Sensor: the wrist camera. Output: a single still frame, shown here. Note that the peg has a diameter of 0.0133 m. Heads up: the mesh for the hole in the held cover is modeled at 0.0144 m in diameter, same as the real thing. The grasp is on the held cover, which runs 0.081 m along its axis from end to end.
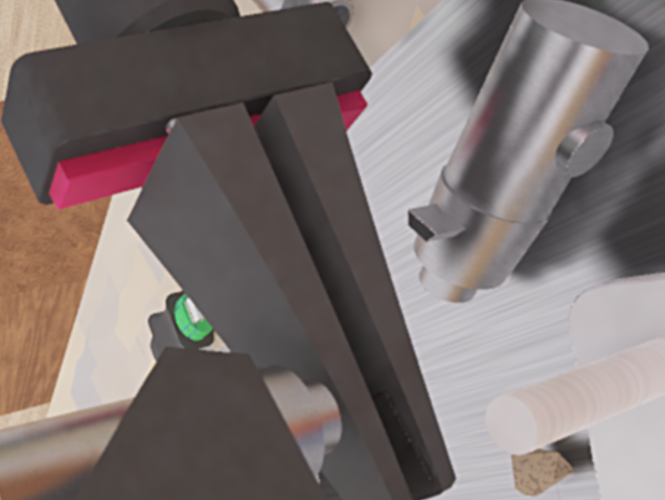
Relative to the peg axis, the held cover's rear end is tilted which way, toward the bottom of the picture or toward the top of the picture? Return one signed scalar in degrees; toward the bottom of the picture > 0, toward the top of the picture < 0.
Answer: -2
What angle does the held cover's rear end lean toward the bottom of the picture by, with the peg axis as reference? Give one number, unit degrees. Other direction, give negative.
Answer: -2
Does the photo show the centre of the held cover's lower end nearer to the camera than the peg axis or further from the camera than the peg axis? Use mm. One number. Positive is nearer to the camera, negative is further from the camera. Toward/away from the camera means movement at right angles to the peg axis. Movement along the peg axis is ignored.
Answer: -27
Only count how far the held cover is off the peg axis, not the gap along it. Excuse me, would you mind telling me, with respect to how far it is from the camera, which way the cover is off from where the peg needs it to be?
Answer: Too far from the camera
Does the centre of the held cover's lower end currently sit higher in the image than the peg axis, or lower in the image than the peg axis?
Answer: Higher
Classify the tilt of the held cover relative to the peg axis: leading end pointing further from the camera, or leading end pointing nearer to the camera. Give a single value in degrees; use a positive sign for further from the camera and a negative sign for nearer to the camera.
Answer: 2
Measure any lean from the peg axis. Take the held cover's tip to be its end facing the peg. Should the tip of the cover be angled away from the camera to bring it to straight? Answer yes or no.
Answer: no
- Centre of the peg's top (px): (511, 425)
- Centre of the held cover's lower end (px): (315, 416)
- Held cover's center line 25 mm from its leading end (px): (228, 441)
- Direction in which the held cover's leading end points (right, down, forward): [0.86, -0.19, 0.48]
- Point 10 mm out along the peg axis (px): (479, 437)
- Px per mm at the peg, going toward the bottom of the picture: 4.7
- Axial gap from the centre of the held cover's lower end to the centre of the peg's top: 28 mm
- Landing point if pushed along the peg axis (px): (403, 386)
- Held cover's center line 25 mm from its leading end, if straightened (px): (227, 446)
